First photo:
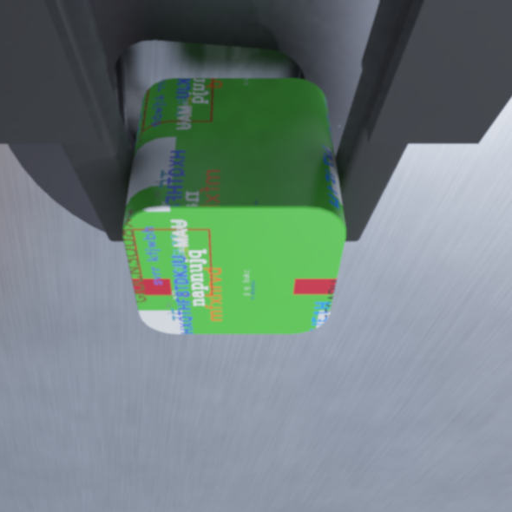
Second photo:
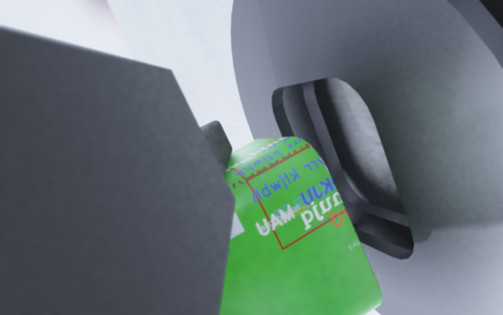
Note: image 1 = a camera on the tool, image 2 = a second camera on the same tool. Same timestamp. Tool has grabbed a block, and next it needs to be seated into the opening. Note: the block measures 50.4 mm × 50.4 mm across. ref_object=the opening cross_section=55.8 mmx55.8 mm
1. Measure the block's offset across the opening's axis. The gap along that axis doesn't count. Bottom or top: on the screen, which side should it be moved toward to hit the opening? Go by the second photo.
top
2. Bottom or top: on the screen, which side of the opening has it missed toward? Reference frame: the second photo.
bottom
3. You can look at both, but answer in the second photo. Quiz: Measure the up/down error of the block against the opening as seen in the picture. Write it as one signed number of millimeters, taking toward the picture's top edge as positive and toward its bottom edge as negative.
-8.6 mm
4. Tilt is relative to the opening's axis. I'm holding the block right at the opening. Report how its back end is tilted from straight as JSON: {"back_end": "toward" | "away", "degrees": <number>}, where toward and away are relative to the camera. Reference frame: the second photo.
{"back_end": "away", "degrees": 2}
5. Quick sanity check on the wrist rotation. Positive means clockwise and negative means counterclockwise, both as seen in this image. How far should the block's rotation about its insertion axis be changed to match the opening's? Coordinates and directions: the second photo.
4°
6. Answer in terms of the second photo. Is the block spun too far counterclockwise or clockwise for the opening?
Counterclockwise
